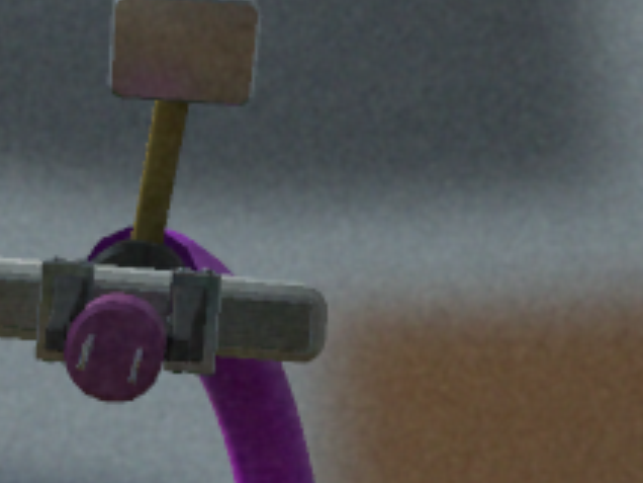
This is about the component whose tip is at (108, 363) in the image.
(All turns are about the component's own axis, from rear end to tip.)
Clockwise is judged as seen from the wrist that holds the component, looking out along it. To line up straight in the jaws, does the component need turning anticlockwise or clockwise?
clockwise
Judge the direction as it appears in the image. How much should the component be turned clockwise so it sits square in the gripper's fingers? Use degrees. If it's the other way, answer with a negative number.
-10
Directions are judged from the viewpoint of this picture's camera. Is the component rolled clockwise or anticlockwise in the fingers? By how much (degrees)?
clockwise, 10°
